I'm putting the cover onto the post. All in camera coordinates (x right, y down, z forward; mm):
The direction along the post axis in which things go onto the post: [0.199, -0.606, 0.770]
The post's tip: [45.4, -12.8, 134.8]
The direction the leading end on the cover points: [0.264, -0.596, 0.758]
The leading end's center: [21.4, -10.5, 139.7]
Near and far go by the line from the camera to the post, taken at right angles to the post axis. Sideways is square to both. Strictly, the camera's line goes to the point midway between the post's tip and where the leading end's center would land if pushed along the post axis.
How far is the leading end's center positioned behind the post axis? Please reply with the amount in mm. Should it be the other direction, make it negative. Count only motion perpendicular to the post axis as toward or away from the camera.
1.8
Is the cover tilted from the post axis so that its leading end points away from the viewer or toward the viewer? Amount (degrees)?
1° away
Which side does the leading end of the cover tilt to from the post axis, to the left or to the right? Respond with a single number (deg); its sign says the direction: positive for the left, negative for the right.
-4
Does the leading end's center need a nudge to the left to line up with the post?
No
